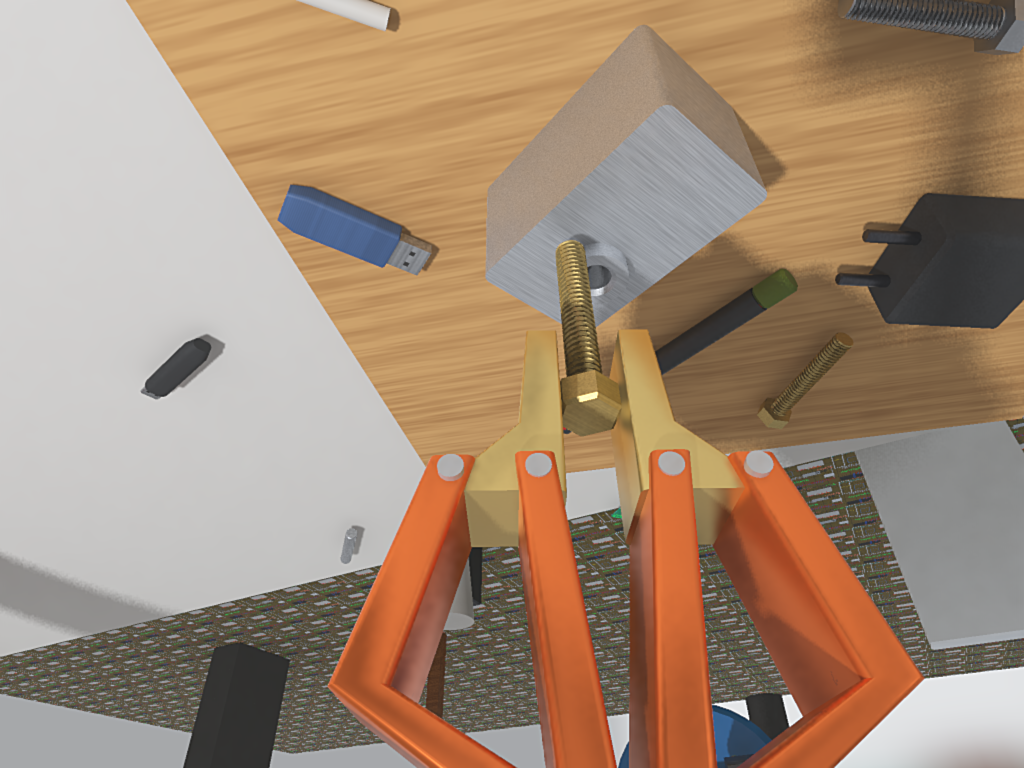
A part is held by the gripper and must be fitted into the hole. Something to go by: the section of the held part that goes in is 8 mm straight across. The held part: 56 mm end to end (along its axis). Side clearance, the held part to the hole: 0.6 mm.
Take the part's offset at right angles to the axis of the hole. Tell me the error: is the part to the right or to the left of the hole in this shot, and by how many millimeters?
To the left, 6 millimeters

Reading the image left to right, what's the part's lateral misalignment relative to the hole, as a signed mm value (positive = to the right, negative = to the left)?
-6 mm

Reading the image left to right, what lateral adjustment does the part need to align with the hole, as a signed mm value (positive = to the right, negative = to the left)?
+6 mm

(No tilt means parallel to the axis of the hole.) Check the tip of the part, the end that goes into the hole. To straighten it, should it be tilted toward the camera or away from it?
Toward the camera

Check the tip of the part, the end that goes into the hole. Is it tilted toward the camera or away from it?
Away from it

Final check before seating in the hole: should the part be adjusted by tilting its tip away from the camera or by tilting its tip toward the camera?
It should be adjusted by tilting its tip 5° toward the camera.

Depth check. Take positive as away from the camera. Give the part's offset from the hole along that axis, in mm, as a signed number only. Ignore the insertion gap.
-13
